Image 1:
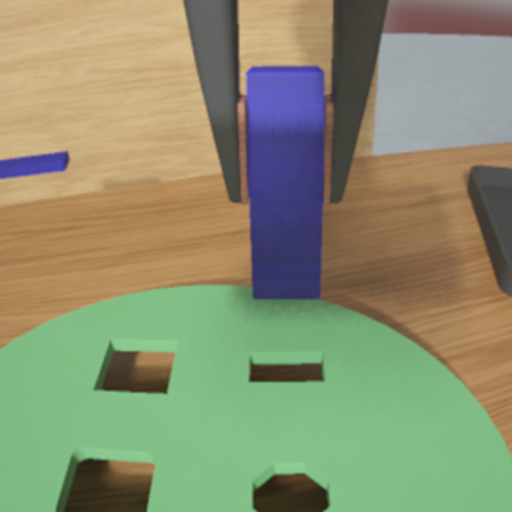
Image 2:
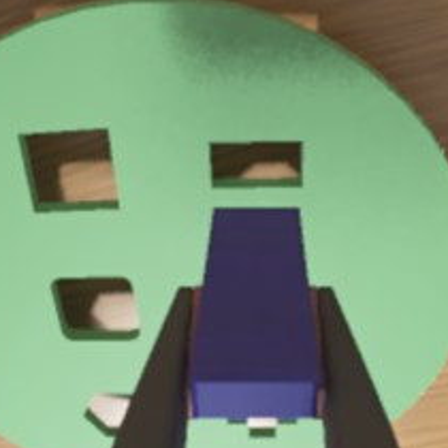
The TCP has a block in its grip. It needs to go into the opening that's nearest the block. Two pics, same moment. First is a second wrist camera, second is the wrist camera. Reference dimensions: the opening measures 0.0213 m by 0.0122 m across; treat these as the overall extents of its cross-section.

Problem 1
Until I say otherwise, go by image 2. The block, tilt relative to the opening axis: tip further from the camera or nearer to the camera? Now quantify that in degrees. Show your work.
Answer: If it were straight, the block would be seen about 33° from end-on
It's seen about 24° from end-on
Its back end leans 33 - 24 = 9° nearer to the camera, so its tip points further from the camera
So: 9 degrees further

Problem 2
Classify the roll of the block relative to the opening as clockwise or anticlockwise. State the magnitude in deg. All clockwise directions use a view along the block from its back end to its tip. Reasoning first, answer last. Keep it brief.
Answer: Across its tip, its midline runs from [218, 222] to [294, 223]
Matched to the opening, that would run from [218, 223] to [294, 222]
So it's rolled about 1° clockwise
So: 1 degree clockwise

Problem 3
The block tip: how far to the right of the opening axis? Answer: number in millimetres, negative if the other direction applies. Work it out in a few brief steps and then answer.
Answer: Tip at [256, 222], opening at [256, 165]
Gap along the axis ≈ 25.9 mm
Pushed straight in, it lands at [256, 161]
Its miss has a component of 0.2 px to the left
Scale that way ≈ 4.4 px/mm
Offset = 0.2 / 4.4 = 0.0 mm
So: 0.0
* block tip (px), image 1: [286, 294]
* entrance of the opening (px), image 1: [286, 366]
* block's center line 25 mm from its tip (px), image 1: [286, 201]
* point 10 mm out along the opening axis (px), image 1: [286, 341]
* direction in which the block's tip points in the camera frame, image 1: [0.01, 0.93, 0.36]
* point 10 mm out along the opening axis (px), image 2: [256, 186]
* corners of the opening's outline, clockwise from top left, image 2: [208, 142], [303, 140], [303, 187], [211, 189]
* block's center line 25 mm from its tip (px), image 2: [255, 284]
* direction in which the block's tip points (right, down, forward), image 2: [0.01, -0.54, 0.84]
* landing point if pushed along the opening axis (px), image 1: [286, 364]
